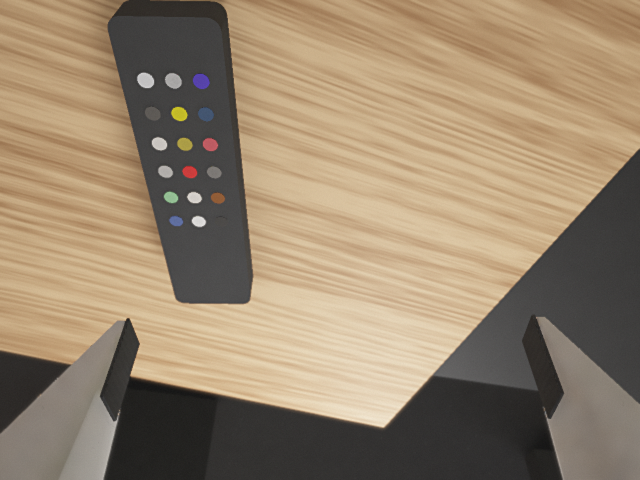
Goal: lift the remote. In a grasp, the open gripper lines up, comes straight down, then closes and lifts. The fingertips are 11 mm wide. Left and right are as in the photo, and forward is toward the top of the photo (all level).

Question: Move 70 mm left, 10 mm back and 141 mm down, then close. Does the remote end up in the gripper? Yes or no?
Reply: Yes
